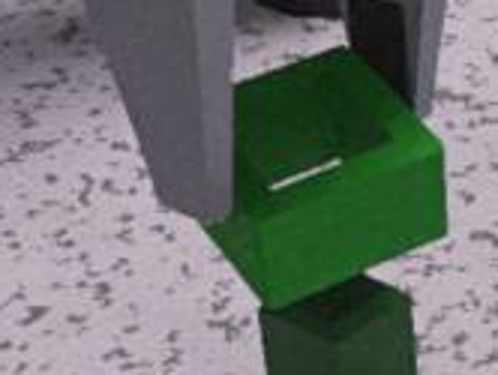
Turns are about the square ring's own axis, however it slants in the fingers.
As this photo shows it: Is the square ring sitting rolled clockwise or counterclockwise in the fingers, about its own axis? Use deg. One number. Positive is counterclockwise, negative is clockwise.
-17
